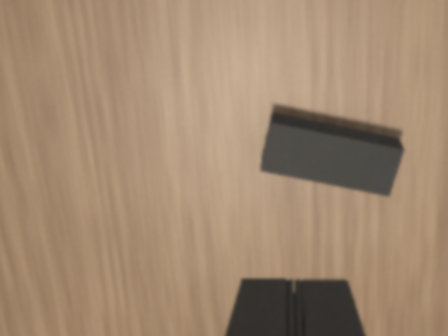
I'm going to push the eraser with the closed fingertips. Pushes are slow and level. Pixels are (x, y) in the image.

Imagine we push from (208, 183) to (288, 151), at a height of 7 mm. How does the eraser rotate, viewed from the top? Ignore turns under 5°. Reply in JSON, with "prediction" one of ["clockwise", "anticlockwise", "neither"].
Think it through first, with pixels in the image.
In the image, it goes mostly right.
The center of mass is at (330, 154).
The push's line passes above the center of mass.
Pushing right, above the center of mass, turns it clockwise.
Answer: {"prediction": "clockwise"}
